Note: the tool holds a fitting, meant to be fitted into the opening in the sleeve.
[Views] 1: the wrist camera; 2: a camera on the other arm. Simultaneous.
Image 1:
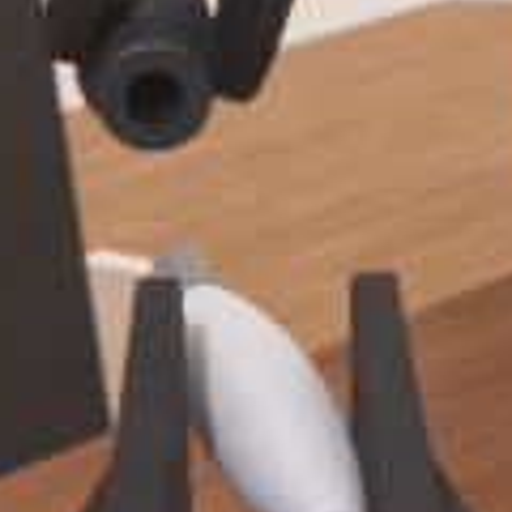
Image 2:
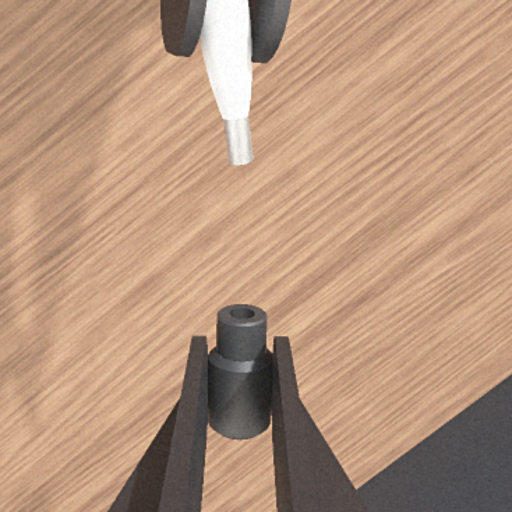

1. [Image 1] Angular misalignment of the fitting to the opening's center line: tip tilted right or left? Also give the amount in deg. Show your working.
Tip at (178, 272)
30 mm back along its center line: (296, 471)
If it were straight, that would be at (216, 480)
The difference has a component of 81.1 px right
At about 17.82 px/mm, that's 81.1 / 17.82 = 4.6 mm
Its tail end leans asin(4.6 / 30) = 9° that way, so its tip points left
So: 9° left
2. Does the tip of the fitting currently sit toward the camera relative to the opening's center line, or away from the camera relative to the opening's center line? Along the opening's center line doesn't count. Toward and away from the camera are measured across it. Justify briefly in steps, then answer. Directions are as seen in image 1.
Image 1: tip at (178, 272), opening at (155, 99)
Image 2: tip at (241, 161), opening at (242, 313)
Let g be the gap along the axis, d the offset away from image 1's camera, and s the offset to the right in image 1
s ≈ -0.6 mm
In image 1 it looks 11.8 mm out along the axis: 0.33 g + 0.95 d = 11.8
In image 2 it looks 25.5 mm out along the axis: 0.91 g + 0.38 d - 0.18 s = 25.5
Solving: g = 26.6 mm, d = 3.2 mm
So: Away
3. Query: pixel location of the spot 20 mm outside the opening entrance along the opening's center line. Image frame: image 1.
(172, 190)
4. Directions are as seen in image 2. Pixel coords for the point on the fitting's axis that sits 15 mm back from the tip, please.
(229, 68)
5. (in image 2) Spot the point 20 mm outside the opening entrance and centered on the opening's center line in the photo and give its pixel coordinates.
(245, 205)
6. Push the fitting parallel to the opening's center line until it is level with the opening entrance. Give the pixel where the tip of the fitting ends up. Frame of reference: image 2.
(237, 305)
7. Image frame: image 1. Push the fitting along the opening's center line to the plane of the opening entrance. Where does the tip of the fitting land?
(154, 140)
